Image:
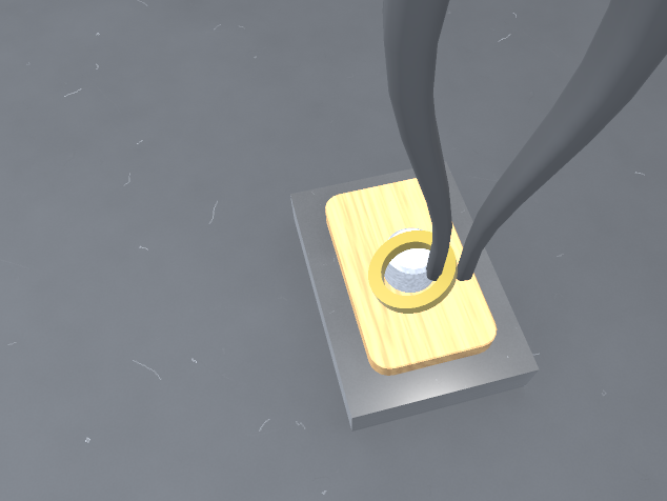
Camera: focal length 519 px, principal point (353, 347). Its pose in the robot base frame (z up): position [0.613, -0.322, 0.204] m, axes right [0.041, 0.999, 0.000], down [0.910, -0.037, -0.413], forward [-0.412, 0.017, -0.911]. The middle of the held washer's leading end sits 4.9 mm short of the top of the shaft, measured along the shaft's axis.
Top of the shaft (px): (413, 248)
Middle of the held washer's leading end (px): (413, 274)
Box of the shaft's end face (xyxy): [389, 228, 437, 268]
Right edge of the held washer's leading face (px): (457, 275)
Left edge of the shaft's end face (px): (389, 244)
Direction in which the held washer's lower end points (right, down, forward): [0.31, 0.37, 0.87]
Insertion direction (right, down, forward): [0.00, 0.41, 0.91]

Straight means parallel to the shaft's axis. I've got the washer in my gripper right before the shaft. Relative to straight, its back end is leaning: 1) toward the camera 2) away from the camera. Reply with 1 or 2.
1

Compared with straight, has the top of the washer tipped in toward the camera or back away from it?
It has tipped 5 degrees in toward the camera.

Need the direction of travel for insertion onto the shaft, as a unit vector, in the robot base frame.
[0.00, 0.00, -1.00]

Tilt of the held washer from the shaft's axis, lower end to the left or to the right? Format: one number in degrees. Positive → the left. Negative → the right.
-18

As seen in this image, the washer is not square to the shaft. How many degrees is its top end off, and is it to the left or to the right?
18 degrees, to the left

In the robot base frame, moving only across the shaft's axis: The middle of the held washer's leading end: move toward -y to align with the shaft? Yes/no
No

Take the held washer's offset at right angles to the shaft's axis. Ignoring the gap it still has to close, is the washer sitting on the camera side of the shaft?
Yes

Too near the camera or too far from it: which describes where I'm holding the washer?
Too near the camera.

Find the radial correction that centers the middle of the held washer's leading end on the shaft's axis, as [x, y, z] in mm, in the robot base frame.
[-14.4, 1.6, 0.0]
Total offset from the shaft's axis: 14.5 mm
